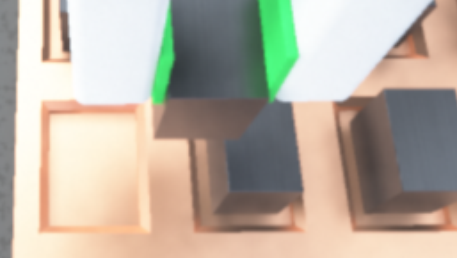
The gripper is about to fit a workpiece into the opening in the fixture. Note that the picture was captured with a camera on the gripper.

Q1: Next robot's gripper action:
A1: Shift the workpiece 16 mm to the left and 8 mm nearer to the camera. Then slide it straight in.
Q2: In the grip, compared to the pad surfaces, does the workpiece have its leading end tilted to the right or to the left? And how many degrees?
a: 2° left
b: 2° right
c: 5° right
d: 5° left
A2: a
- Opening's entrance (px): [93, 163]
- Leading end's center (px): [191, 81]
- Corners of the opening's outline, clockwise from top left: [48, 107], [136, 106], [141, 224], [47, 224]
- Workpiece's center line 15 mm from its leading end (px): [206, 47]
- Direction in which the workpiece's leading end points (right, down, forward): [0.01, 0.35, 0.94]
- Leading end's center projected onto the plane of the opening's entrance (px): [169, 144]
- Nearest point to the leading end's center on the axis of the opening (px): [95, 104]
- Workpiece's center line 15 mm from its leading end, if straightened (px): [204, 45]
